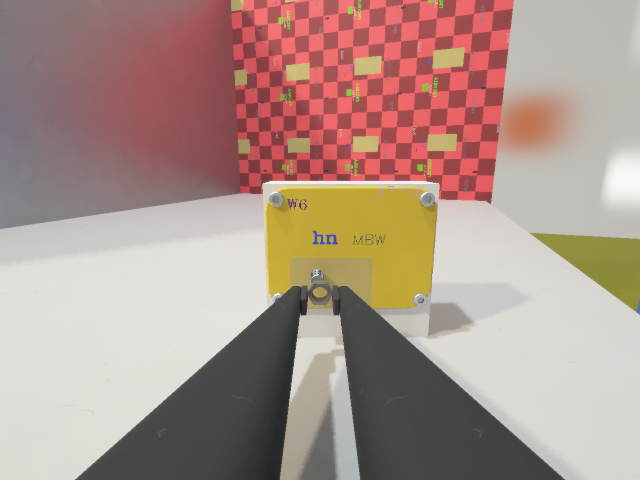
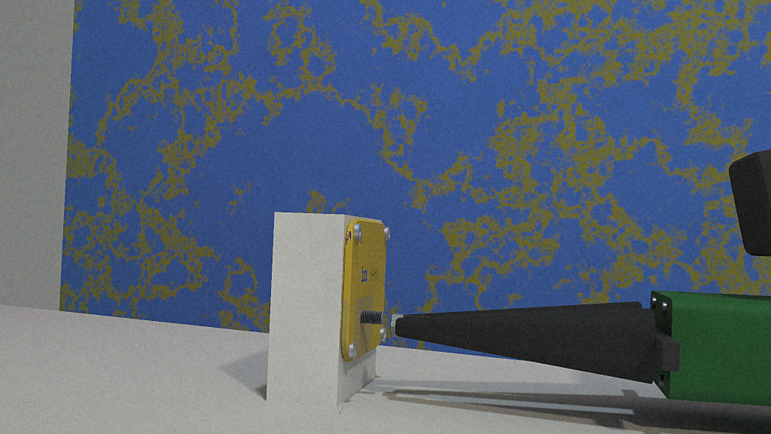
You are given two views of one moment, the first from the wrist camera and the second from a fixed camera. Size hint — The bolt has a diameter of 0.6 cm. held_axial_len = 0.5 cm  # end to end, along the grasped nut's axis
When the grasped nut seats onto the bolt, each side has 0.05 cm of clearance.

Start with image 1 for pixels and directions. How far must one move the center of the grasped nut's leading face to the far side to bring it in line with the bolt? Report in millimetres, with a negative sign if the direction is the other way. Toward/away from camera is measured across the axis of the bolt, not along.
-3

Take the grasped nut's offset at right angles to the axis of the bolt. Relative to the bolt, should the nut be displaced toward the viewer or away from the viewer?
Toward the viewer

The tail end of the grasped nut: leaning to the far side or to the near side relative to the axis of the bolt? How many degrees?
0°

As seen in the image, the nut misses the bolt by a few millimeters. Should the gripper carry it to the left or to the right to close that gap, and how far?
To the left, 1 mm

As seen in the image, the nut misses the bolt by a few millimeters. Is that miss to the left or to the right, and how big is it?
To the right, 1 mm

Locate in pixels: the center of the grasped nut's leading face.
(319, 290)

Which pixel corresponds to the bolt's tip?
(316, 281)

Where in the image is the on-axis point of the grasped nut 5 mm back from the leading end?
(319, 294)

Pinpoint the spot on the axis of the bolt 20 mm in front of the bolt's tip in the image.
(316, 298)

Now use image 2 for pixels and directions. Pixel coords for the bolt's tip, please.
(383, 317)

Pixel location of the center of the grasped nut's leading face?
(392, 324)

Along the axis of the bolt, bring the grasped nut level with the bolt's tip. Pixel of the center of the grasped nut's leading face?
(383, 324)

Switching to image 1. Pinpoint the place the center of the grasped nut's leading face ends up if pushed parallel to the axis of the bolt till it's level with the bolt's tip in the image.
(319, 287)

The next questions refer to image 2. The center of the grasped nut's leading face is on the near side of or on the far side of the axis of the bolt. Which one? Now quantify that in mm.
2 mm to the far side
